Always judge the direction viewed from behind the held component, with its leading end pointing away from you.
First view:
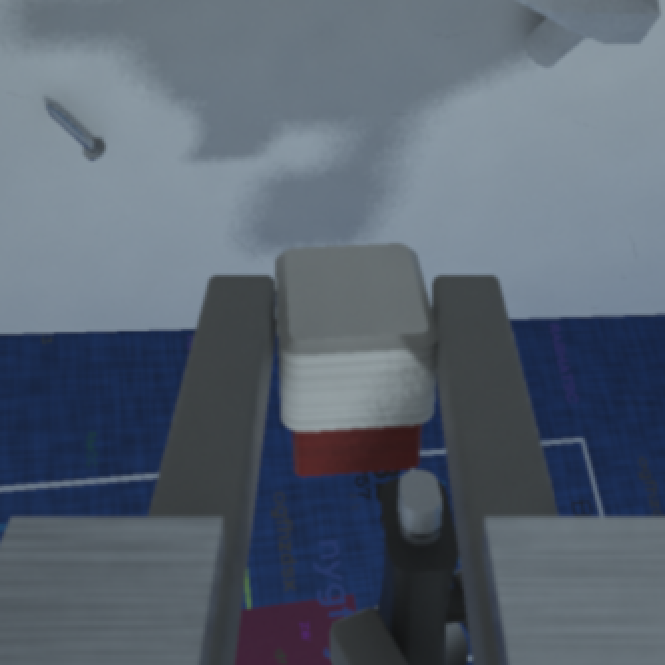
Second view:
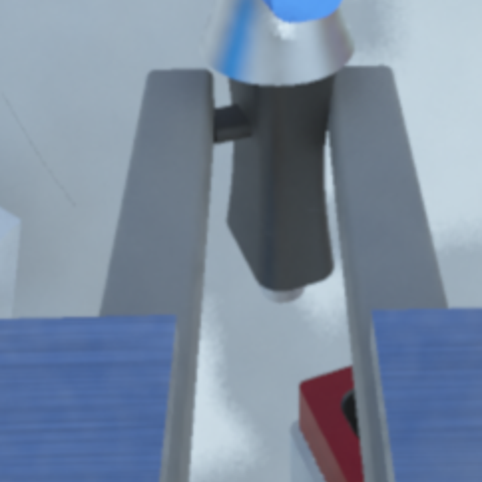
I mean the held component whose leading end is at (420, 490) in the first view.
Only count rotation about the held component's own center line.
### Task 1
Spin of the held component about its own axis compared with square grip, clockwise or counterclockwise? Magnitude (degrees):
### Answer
Counterclockwise, 20 degrees
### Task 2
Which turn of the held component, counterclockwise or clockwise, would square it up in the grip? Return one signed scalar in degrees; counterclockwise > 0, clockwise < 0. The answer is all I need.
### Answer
-20
